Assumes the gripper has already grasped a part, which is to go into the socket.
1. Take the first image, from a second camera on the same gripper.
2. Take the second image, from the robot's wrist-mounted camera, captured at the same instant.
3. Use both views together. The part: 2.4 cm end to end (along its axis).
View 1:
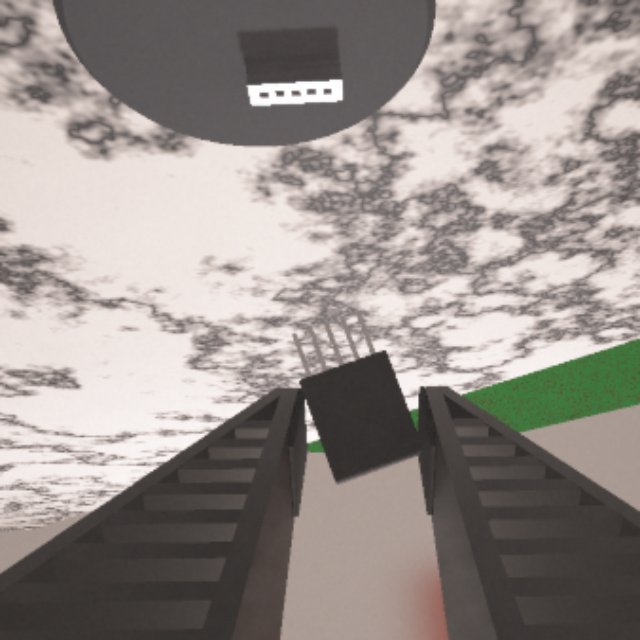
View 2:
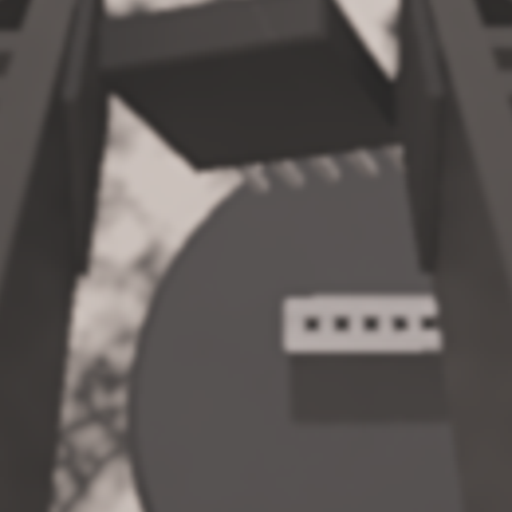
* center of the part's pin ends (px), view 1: [325, 322]
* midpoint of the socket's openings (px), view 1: [295, 93]
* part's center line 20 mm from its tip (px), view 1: [371, 445]
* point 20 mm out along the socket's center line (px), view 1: [304, 209]
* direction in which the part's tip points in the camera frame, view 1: [-0.35, -0.93, 0.12]
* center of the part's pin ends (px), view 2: [333, 176]
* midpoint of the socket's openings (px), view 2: [370, 323]
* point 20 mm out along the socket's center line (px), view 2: [366, 251]
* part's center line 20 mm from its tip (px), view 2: [228, 53]
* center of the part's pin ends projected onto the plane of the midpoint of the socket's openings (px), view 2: [349, 335]
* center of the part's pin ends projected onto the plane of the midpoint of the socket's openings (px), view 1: [307, 88]

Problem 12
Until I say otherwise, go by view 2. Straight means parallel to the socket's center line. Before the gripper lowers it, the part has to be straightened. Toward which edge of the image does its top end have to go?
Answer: Right

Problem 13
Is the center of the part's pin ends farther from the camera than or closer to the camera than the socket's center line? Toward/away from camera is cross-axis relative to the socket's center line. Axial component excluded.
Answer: closer

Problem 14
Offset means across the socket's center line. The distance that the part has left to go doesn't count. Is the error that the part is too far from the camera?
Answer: No

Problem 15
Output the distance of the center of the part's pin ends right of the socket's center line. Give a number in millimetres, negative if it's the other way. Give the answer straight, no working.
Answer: -2

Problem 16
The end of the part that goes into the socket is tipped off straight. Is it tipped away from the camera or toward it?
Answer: toward
